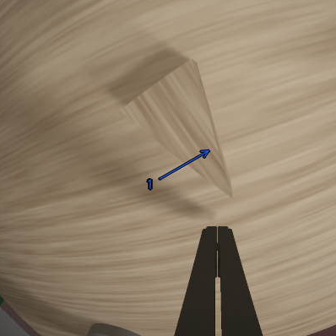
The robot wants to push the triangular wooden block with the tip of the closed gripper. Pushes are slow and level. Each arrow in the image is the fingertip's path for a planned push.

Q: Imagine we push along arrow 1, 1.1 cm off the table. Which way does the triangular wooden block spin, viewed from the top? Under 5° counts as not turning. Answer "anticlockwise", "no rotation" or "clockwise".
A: anticlockwise
